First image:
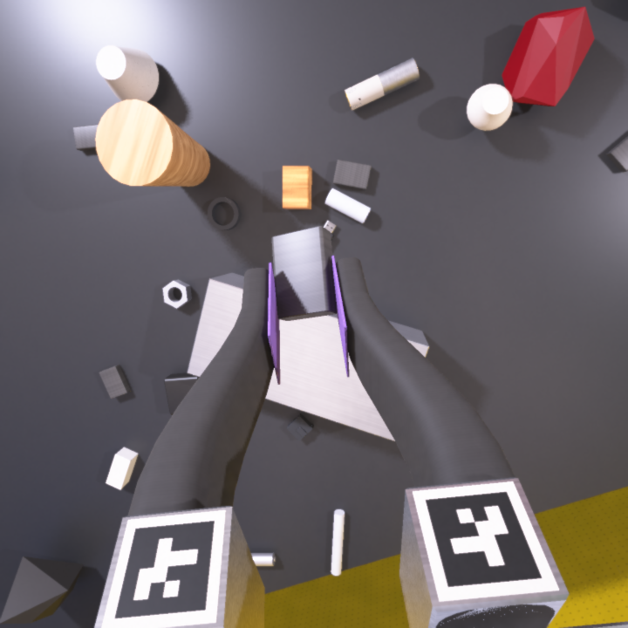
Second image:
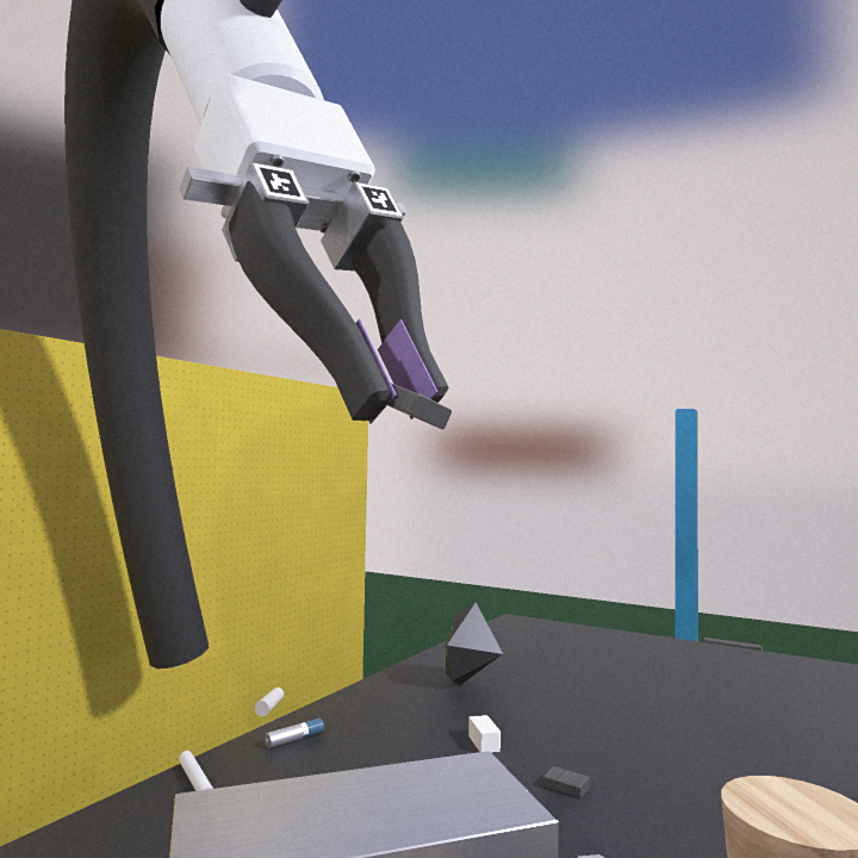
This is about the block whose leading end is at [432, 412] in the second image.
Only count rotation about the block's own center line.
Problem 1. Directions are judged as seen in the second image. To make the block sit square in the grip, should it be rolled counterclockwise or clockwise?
Counterclockwise
